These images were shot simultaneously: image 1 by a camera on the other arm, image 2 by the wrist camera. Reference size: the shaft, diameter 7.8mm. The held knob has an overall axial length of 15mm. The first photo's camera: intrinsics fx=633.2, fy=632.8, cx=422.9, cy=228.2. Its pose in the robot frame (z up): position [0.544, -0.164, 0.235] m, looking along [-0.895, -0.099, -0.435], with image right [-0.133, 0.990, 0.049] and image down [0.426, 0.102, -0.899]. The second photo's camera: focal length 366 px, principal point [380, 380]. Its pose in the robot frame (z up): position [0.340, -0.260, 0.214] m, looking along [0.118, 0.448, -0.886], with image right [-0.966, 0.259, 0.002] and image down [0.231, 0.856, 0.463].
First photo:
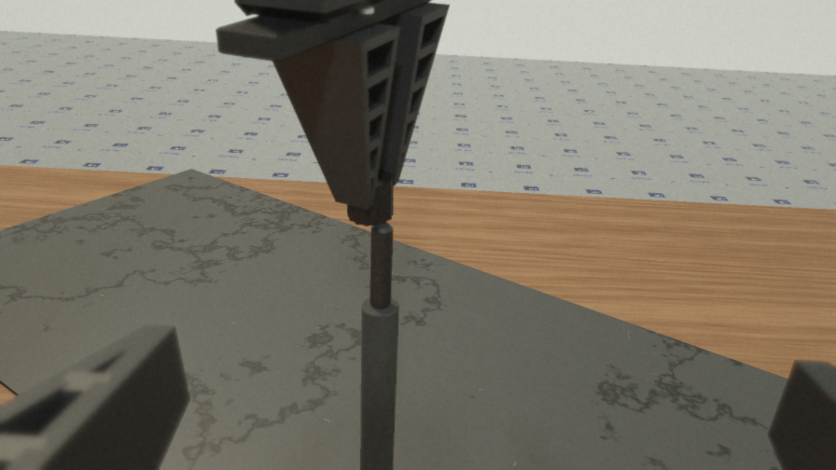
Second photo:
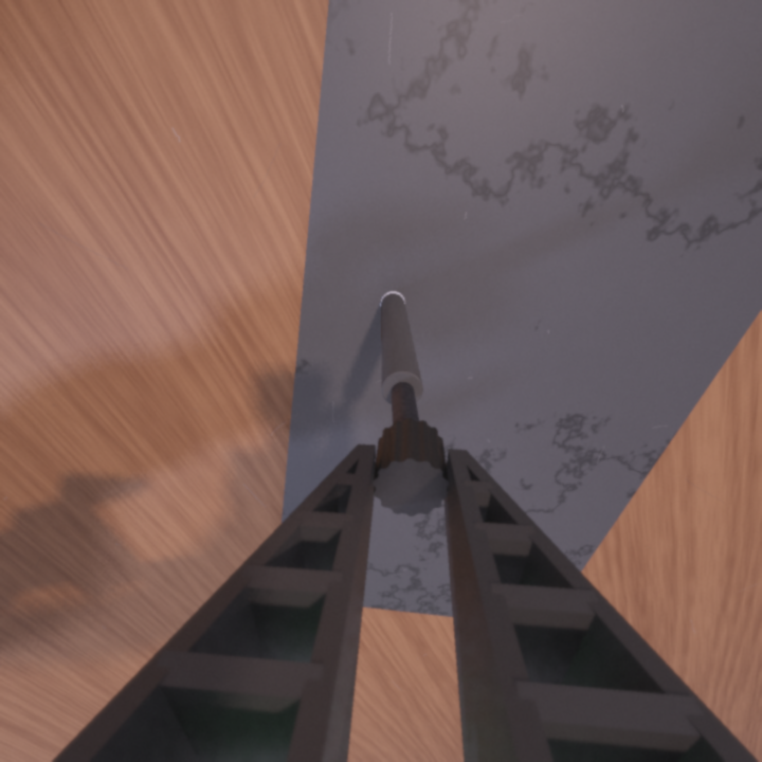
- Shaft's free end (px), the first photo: [382, 225]
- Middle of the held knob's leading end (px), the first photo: [370, 215]
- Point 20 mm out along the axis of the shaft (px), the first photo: [383, 171]
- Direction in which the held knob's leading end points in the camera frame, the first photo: [-0.02, 0.87, 0.49]
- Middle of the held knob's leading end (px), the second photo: [410, 445]
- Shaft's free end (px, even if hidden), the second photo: [409, 453]
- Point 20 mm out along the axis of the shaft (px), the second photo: [416, 514]
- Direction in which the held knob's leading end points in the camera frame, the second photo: [0.07, -0.46, 0.88]
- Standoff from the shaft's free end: 2.9 mm
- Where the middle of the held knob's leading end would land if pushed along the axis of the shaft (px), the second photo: [409, 438]
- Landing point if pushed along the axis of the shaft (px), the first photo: [370, 222]

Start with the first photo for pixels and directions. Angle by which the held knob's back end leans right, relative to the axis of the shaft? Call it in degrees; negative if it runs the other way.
-2

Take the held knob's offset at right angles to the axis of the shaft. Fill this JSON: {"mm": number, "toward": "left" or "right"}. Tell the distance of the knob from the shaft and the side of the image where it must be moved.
{"mm": 4.2, "toward": "right"}

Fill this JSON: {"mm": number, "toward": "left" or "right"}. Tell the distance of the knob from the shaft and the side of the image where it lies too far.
{"mm": 4.2, "toward": "left"}

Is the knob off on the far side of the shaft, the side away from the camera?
Yes

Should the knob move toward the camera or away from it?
toward
